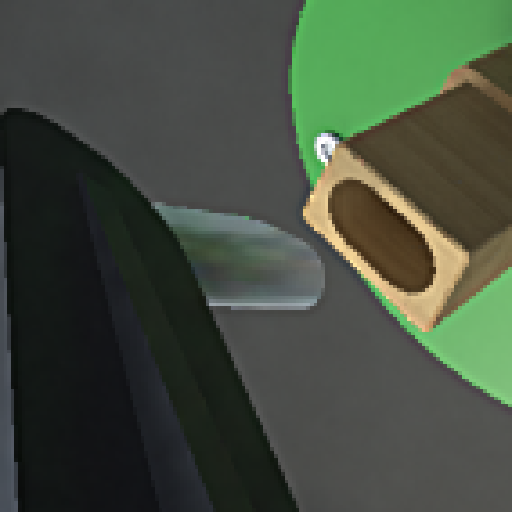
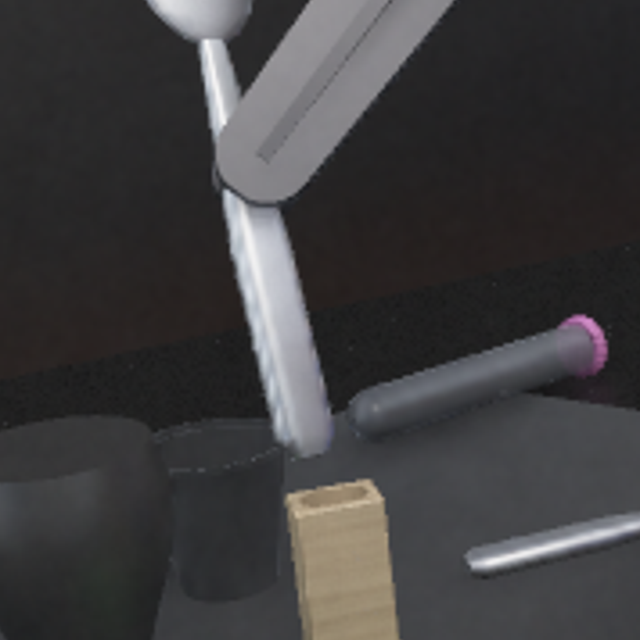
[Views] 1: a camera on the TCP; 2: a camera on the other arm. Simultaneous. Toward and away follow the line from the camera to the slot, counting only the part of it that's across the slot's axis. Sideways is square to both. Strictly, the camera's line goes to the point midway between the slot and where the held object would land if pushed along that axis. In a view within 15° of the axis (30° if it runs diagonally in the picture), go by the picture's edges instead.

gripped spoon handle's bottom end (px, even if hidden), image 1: (286, 263)
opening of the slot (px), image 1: (379, 234)
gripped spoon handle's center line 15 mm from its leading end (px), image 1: (230, 258)
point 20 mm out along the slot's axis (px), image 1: (288, 291)
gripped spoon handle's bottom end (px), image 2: (310, 456)
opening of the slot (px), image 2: (334, 496)
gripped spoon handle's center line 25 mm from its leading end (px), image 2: (280, 331)
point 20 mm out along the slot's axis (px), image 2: (322, 400)
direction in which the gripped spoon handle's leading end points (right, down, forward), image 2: [0.24, 0.97, -0.06]
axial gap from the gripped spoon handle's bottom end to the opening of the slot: 10.8 mm
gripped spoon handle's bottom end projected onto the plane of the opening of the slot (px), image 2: (317, 508)
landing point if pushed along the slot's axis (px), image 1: (334, 235)

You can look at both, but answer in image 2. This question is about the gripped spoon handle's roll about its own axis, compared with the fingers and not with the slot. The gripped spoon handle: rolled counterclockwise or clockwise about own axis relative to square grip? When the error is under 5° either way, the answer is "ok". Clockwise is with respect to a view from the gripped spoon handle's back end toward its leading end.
counterclockwise

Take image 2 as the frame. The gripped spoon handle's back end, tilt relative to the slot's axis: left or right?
left

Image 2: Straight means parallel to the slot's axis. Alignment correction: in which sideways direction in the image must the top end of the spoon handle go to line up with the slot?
Right

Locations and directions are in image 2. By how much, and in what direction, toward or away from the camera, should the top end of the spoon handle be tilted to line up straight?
22° toward the camera

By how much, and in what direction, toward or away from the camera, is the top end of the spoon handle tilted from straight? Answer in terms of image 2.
22° away from the camera

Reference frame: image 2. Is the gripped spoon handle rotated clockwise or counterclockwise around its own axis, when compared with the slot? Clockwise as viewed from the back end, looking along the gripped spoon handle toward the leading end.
counterclockwise

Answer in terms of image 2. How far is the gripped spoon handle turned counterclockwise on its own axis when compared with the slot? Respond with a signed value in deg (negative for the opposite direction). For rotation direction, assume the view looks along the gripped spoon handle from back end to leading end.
+23

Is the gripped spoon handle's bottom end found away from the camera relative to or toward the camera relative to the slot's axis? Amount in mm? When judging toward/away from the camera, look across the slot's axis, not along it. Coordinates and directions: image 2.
5.2 mm toward

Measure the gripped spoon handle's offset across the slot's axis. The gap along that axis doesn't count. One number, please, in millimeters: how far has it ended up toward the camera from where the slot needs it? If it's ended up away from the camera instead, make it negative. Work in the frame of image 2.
+5.2 mm

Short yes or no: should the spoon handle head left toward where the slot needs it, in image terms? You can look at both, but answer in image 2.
No

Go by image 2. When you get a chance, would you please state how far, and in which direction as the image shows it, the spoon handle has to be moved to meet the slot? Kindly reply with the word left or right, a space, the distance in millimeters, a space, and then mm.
right 3.5 mm
